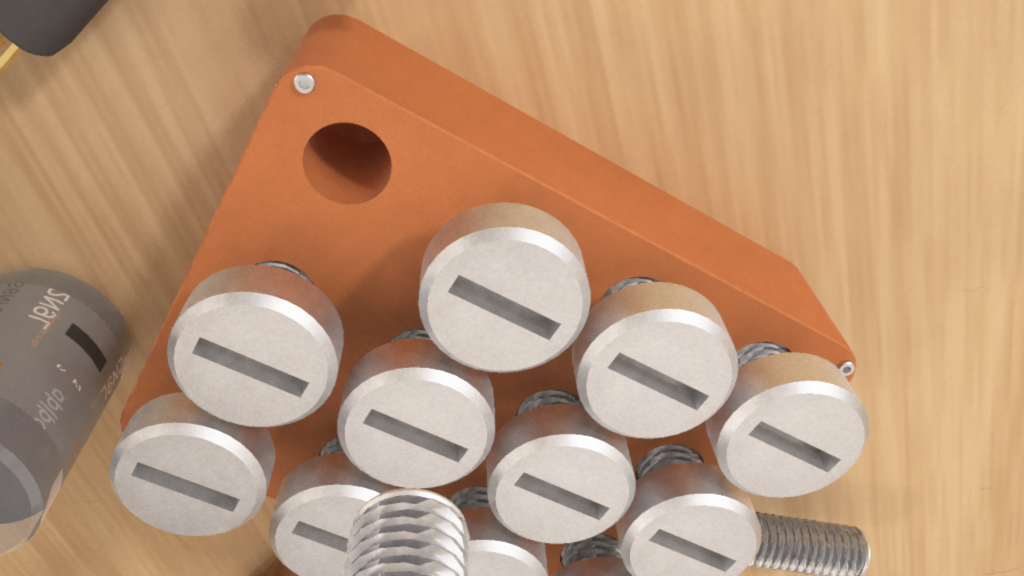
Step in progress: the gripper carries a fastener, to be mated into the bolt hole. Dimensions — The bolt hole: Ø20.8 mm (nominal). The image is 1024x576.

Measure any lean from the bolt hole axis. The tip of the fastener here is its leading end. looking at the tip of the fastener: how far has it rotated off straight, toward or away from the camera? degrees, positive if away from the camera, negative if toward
+3°

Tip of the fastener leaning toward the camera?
No

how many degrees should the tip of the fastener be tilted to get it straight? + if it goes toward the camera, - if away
+3°

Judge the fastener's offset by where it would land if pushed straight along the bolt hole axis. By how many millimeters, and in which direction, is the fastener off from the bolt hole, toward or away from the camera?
24.7 mm away from the camera

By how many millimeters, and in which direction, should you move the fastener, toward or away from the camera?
24.7 mm toward the camera

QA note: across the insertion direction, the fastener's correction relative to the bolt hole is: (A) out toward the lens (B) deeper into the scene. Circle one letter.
A

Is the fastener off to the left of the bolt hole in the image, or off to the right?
It's off to the right.

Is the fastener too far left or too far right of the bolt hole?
right

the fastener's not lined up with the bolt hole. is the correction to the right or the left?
to the left
